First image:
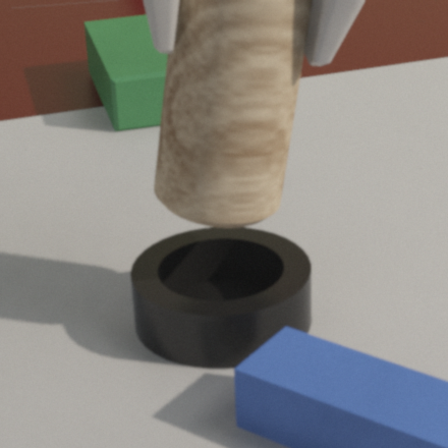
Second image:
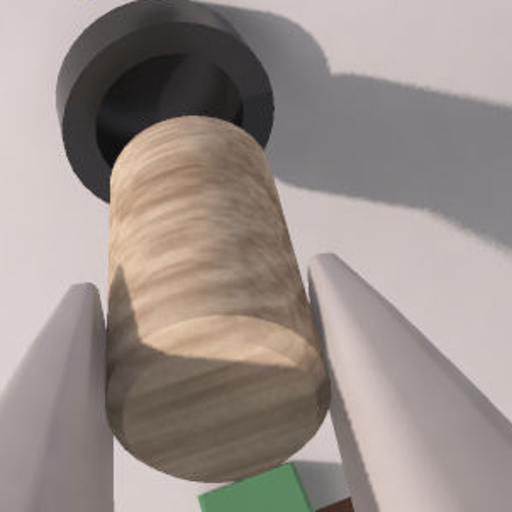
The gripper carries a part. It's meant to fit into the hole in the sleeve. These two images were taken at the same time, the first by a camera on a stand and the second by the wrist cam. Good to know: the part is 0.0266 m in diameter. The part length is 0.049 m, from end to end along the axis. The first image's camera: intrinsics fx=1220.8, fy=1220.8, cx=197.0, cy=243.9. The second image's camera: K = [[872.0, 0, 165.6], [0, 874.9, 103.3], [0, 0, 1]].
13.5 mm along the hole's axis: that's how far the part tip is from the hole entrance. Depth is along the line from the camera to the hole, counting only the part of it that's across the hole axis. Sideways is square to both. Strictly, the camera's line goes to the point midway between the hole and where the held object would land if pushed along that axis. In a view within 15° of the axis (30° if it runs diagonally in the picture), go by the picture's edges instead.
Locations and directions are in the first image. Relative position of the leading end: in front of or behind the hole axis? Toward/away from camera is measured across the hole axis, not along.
Behind
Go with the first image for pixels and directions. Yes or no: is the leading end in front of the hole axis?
No
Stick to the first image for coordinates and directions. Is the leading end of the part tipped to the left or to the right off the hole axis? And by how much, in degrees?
Left, 9.2°
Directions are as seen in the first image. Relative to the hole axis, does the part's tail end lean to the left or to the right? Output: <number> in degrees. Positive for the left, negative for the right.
-9.2
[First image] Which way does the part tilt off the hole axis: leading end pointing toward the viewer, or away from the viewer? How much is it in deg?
Toward, 1.0°
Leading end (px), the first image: [216, 203]
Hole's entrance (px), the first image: [220, 268]
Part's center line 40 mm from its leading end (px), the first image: [240, 17]
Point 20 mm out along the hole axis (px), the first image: [216, 182]
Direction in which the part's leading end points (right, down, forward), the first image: [-0.11, 0.88, 0.45]
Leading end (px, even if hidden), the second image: [190, 180]
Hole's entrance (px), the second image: [170, 123]
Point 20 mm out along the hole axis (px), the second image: [197, 182]
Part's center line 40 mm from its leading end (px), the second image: [212, 356]
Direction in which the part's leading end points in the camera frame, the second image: [-0.04, -0.47, 0.88]
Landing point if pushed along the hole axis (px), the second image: [173, 141]
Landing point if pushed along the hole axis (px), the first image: [218, 259]
